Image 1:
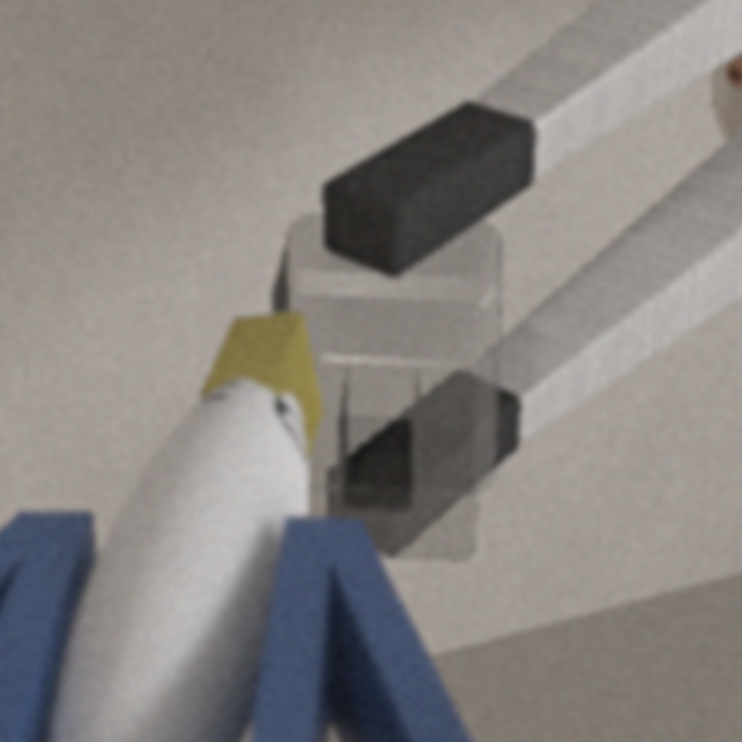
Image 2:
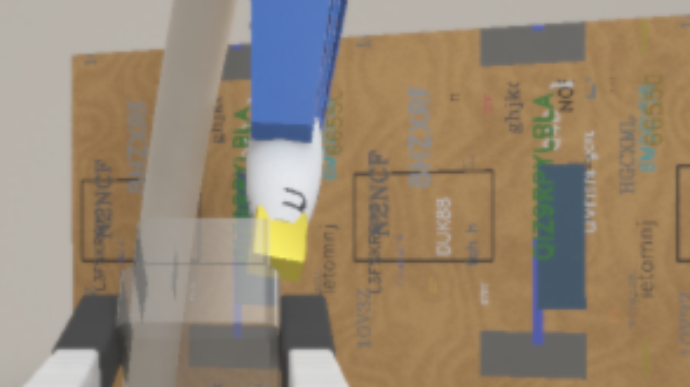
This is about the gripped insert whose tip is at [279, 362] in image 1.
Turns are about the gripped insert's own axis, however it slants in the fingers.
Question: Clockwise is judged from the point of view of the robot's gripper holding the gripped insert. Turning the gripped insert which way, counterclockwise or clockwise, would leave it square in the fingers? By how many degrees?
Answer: Clockwise, 10 degrees
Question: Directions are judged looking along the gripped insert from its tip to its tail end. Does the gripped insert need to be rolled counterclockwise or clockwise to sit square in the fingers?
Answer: Counterclockwise
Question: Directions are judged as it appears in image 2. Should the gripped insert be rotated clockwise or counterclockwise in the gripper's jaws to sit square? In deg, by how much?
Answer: Counterclockwise, 10 degrees
